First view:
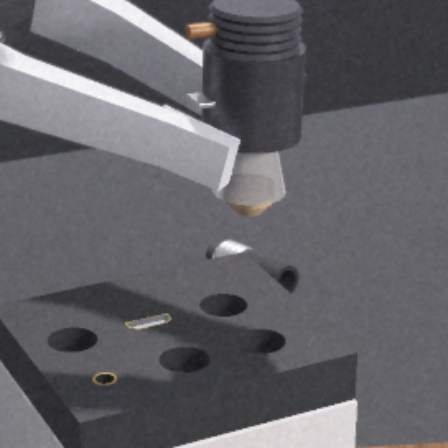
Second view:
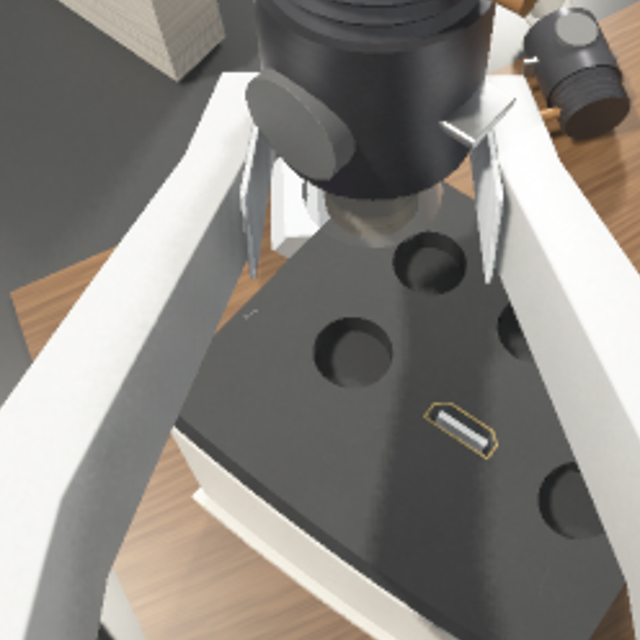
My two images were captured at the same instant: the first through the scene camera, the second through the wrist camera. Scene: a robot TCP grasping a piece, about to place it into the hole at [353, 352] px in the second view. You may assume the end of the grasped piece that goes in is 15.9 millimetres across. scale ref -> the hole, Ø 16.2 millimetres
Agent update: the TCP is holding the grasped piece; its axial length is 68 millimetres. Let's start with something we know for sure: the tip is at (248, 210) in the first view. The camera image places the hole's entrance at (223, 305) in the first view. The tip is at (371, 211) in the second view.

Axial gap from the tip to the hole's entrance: 37.9 mm
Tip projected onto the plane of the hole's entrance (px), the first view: (246, 314)
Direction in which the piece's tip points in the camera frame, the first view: [-0.03, 0.89, 0.46]
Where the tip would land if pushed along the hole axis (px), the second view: (365, 309)
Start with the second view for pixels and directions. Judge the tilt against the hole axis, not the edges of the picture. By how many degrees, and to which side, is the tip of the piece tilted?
1.7° to the right
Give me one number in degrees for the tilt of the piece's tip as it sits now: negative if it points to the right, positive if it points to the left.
-1.7°
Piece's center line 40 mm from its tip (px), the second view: (374, 46)
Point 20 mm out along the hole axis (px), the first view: (223, 251)
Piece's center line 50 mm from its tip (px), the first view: (253, 61)
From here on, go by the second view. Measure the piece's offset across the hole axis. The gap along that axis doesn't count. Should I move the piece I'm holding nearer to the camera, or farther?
I should move it nearer.
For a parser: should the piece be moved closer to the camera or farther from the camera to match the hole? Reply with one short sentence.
It should be moved closer to the camera.
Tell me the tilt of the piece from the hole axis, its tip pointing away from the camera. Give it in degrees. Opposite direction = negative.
-0.5
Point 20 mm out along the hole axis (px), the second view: (355, 308)
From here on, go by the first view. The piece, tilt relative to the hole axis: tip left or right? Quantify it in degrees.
Left, 1.2°
